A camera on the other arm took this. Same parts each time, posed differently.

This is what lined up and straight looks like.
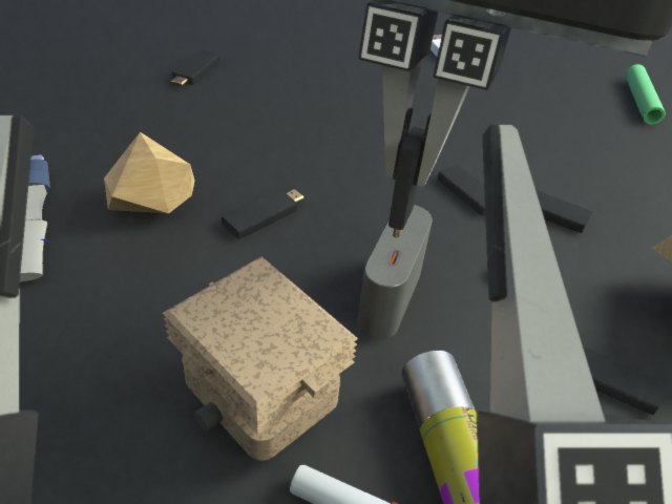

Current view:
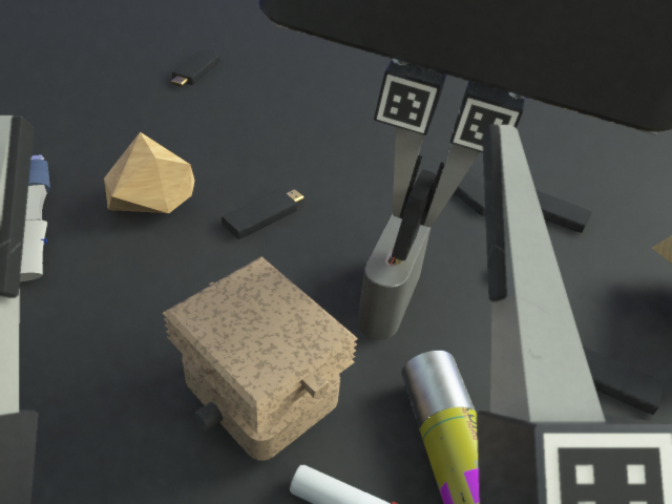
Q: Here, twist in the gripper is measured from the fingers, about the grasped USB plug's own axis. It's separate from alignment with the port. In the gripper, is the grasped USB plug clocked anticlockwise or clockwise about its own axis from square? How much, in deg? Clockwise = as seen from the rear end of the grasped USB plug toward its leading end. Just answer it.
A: Clockwise, 6°

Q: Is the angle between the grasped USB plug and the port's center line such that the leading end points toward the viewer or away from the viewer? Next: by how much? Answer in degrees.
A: Away, 9°

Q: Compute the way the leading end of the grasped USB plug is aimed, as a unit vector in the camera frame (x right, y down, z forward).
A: [-0.11, 0.59, 0.80]

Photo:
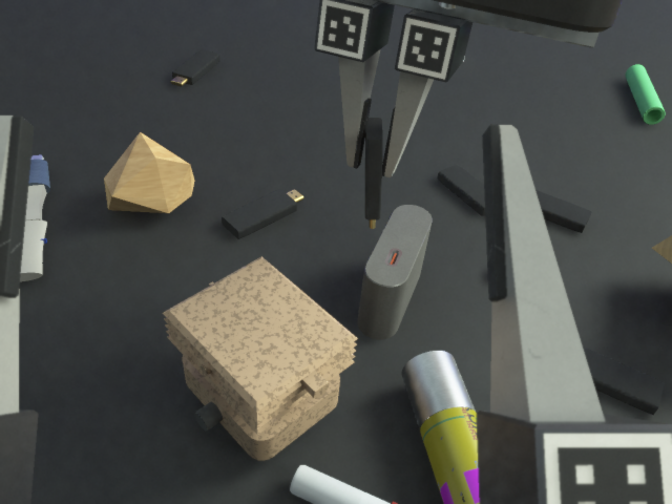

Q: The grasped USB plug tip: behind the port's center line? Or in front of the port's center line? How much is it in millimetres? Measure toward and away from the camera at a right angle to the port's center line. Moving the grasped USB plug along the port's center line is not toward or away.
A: Behind, 4.7 mm

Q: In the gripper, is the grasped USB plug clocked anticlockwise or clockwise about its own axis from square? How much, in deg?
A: Anticlockwise, 20°

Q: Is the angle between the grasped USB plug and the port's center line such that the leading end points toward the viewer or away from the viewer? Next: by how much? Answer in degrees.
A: Toward, 1°

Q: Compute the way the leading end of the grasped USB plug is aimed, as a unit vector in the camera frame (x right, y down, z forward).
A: [0.02, 0.74, 0.67]

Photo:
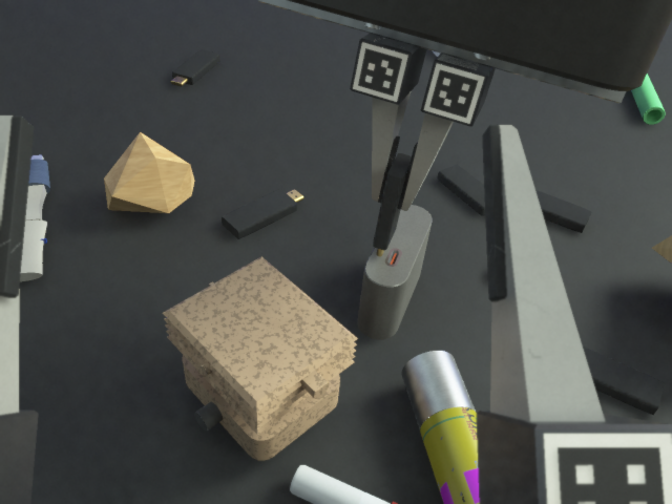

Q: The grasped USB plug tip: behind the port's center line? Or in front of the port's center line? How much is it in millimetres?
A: Behind, 1.3 mm

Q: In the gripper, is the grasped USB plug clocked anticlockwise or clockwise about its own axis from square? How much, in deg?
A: Anticlockwise, 1°

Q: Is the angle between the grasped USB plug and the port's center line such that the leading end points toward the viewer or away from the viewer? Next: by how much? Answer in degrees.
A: 0°

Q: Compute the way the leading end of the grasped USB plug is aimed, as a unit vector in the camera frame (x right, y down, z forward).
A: [-0.11, 0.71, 0.70]

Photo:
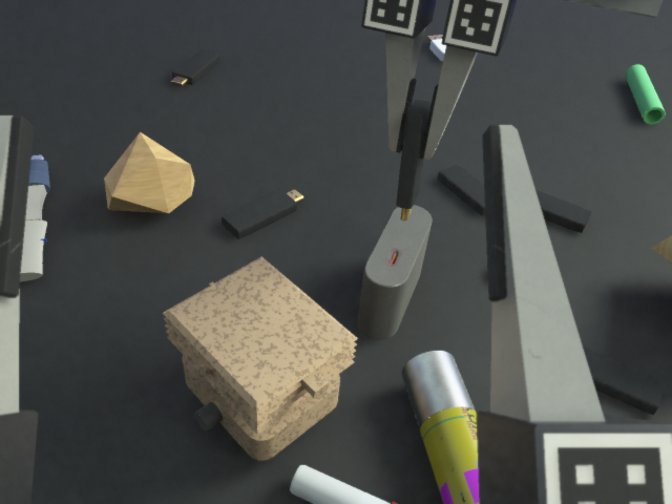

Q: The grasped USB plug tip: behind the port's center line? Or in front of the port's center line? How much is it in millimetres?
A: In front, 0.7 mm

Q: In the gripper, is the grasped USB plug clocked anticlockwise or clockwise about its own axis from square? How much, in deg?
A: 0°

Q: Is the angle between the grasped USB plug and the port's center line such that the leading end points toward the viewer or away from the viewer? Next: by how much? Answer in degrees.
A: Toward, 10°

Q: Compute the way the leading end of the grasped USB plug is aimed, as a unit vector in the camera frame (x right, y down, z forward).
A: [-0.05, 0.83, 0.56]

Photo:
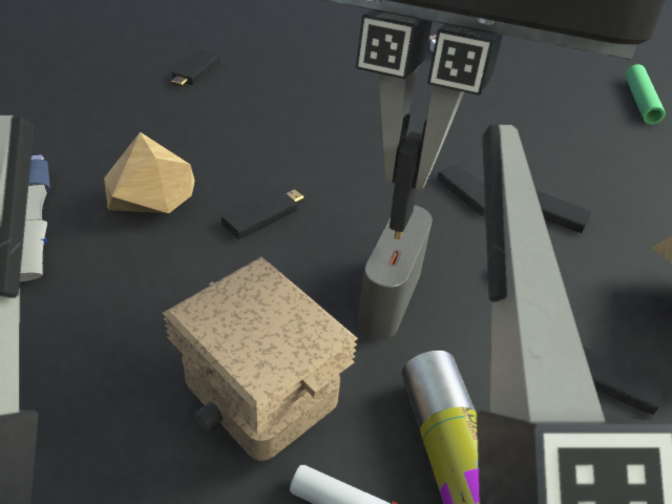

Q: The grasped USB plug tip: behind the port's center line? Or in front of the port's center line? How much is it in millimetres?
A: Behind, 5.3 mm

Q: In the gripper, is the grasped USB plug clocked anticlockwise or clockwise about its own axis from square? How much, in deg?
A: 0°

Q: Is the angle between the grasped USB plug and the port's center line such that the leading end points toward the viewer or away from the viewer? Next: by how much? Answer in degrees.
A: 0°

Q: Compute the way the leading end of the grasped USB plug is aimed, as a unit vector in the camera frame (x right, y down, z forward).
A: [-0.04, 0.73, 0.69]

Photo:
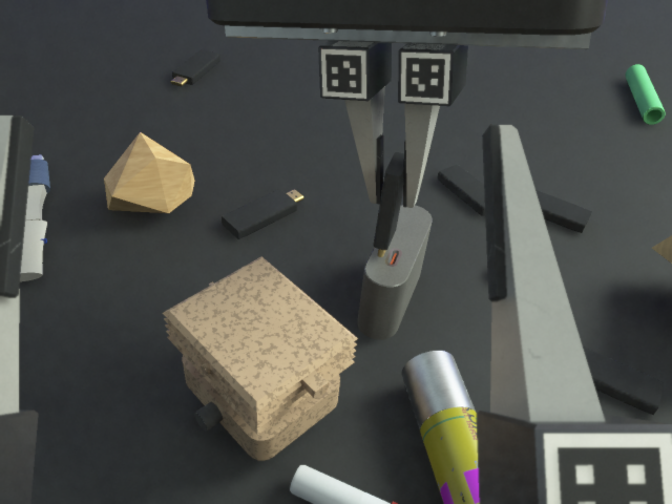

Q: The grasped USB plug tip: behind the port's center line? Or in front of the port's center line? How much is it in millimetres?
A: Behind, 1.3 mm

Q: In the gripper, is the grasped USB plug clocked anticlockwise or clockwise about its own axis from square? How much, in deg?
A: 0°

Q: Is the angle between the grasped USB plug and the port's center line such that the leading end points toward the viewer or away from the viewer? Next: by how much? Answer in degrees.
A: Toward, 1°

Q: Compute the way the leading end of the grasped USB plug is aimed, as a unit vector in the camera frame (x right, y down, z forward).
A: [-0.08, 0.73, 0.68]

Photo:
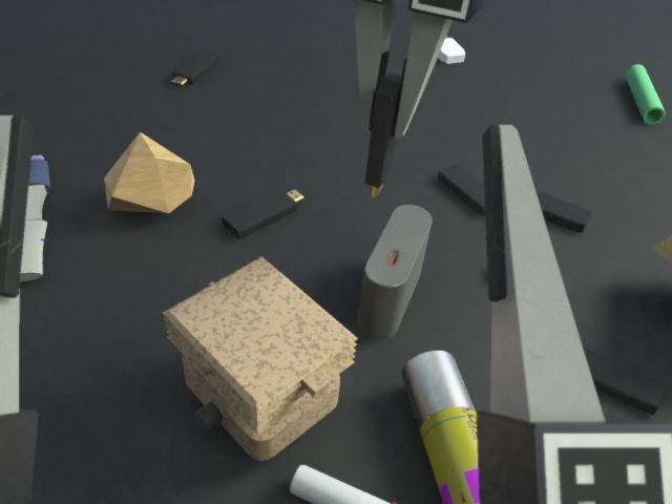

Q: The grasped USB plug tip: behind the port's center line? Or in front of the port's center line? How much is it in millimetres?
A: In front, 3.5 mm

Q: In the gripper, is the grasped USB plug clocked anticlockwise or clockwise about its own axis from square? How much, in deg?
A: 0°

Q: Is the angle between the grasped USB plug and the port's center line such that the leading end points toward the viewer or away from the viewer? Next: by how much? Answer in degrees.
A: 0°

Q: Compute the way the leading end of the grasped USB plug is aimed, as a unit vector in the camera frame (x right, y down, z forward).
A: [-0.06, 0.72, 0.69]
